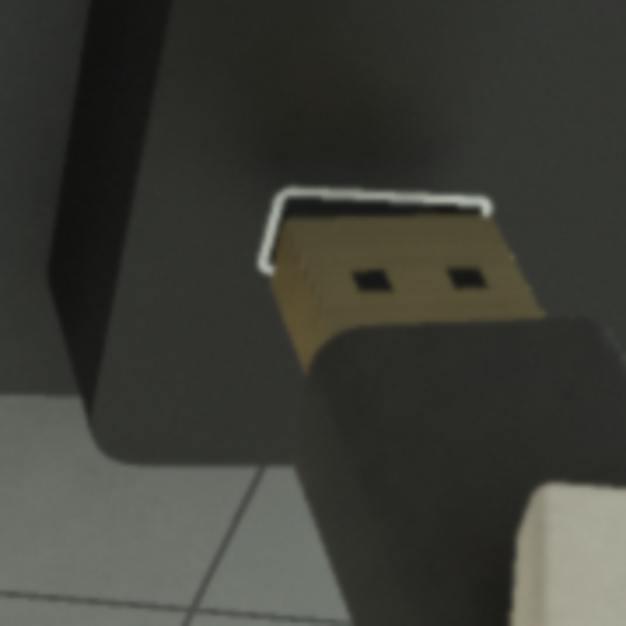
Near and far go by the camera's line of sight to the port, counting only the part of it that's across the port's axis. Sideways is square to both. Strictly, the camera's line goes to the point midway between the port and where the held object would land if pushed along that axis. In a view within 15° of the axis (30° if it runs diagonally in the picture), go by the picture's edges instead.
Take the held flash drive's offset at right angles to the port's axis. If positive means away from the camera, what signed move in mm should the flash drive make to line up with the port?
+2.7 mm
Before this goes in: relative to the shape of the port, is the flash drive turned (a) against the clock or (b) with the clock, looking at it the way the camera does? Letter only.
a
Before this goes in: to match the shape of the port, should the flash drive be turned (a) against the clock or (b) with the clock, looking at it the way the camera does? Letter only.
b
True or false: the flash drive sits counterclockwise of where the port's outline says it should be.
True.
